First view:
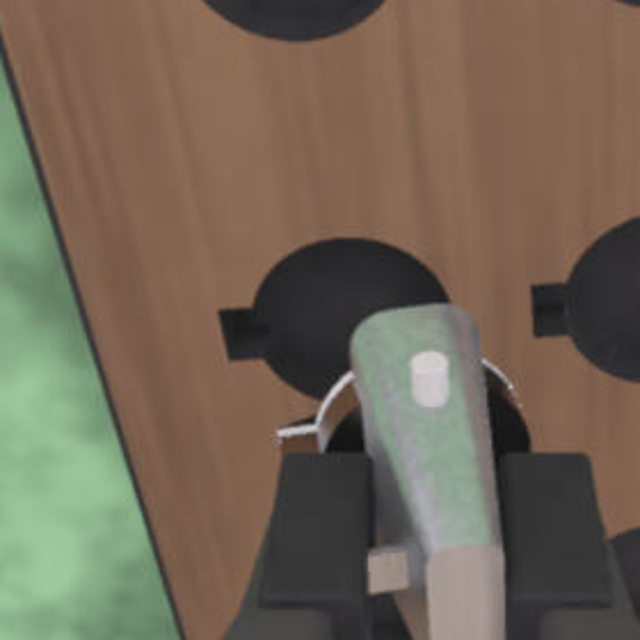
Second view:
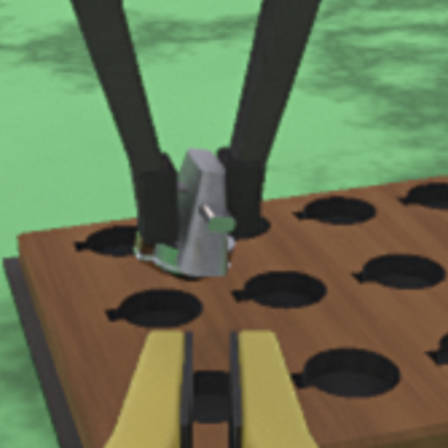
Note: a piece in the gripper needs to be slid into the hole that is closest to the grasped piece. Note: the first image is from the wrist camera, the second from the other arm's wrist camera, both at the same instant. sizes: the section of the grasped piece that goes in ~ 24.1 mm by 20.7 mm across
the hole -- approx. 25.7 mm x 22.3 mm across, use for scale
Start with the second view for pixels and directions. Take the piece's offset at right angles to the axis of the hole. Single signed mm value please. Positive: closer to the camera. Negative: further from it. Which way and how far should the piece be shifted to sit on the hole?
-1.6
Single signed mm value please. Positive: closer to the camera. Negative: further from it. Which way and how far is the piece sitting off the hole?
1.6
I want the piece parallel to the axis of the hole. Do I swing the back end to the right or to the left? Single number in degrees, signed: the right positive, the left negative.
-10
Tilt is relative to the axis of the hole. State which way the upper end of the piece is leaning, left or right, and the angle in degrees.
Right, 10 degrees
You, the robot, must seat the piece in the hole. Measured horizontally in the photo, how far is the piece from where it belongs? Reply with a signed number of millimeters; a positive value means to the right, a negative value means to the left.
+6.9 mm
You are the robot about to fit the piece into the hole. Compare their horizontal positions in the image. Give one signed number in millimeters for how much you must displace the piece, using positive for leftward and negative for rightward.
+6.9 mm
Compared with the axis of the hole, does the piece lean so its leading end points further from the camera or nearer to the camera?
Nearer
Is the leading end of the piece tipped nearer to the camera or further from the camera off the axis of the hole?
Nearer
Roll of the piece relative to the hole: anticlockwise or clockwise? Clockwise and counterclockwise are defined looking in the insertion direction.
Clockwise
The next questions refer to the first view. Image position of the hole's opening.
(352, 325)
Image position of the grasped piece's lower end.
(411, 405)
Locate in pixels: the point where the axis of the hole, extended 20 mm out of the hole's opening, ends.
(340, 441)
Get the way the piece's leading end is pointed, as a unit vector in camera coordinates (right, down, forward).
[-0.17, -0.53, 0.83]
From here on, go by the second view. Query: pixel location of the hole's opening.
(160, 307)
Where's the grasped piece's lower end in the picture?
(186, 273)
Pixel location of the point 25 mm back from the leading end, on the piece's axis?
(202, 179)
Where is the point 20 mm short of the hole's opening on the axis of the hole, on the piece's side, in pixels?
(158, 237)
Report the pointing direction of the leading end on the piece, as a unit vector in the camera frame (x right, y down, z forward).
[-0.13, 0.86, 0.49]
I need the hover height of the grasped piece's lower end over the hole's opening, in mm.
10.7 mm
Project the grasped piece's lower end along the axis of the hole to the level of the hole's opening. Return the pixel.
(187, 310)
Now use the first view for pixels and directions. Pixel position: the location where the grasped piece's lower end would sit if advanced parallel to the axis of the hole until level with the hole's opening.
(413, 346)
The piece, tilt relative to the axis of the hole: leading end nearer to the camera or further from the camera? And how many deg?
Further, 1°
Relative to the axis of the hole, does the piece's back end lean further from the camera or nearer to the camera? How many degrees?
Nearer, 1°
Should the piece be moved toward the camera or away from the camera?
toward the camera
